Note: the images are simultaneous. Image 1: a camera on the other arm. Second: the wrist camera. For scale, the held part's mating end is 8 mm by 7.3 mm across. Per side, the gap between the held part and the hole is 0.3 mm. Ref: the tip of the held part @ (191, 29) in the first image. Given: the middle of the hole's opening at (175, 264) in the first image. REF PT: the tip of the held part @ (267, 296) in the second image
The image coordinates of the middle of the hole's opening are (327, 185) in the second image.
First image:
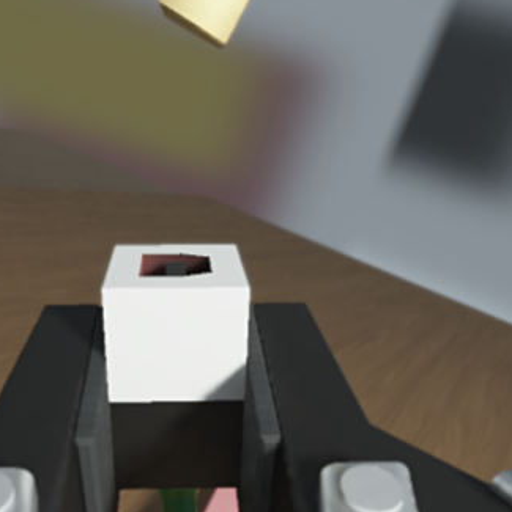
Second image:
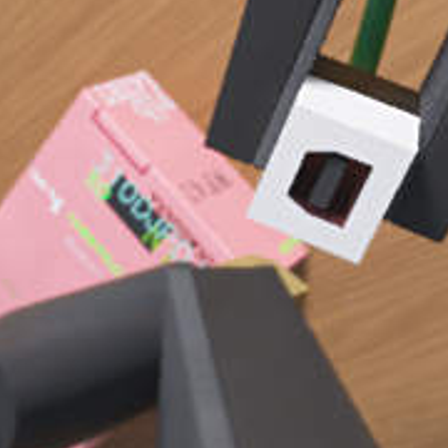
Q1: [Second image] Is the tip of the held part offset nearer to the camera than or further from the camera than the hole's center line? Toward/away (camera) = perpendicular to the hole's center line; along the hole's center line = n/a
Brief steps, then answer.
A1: The second image: tip at (267, 296), hole at (327, 185)
The first image: tip at (191, 29), hole at (175, 264)
Let g be the gap along the axis, d the offset away from the second image's camera, and s the offset to the right in the second image
s ≈ -2.3 mm
In the second image it looks 12.0 mm out along the axis: 0.36 g + 0.93 d + 0.03 s = 12.0
In the first image it looks 23.9 mm out along the axis: 0.95 g + 0.3 d - 0.03 s = 23.9
Solving: g = 23.9 mm, d = 3.7 mm
Answer: Further

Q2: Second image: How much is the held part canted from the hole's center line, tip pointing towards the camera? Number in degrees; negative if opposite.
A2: -1

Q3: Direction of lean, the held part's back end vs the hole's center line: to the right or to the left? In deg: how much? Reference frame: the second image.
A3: Left, 29°
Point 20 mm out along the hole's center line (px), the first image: (173, 69)
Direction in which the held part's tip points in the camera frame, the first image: [-0.49, 0.82, 0.31]
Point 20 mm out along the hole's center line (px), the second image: (306, 254)
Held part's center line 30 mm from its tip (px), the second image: (40, 380)
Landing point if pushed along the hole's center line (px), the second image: (298, 208)
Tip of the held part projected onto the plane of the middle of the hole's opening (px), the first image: (191, 253)

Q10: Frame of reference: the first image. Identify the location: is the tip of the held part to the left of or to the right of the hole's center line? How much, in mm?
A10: Right, 1.8 mm
